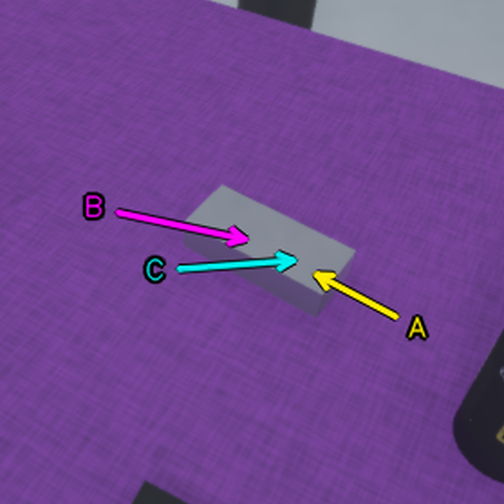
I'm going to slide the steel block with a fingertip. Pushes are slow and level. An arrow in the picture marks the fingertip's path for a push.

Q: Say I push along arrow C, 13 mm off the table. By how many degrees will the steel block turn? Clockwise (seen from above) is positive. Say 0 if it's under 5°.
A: -17
